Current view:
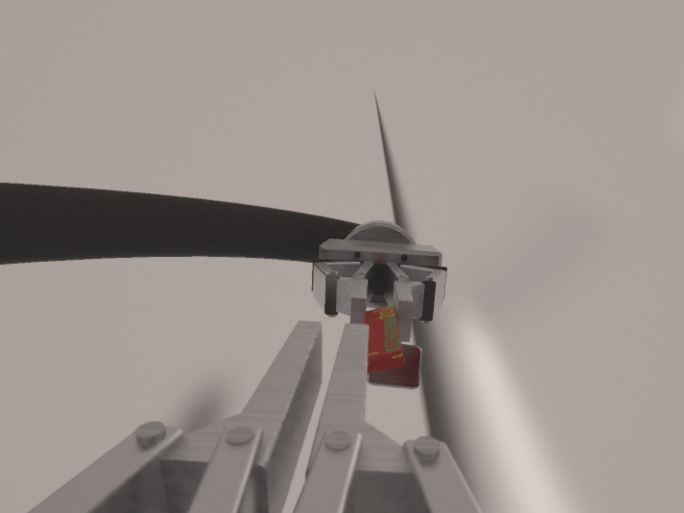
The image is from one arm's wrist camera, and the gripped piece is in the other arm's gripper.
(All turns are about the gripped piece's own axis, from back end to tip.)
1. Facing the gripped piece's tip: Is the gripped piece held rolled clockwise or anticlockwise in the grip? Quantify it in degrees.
Anticlockwise, 17.2°

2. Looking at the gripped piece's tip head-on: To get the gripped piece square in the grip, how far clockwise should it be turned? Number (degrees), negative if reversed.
17.2
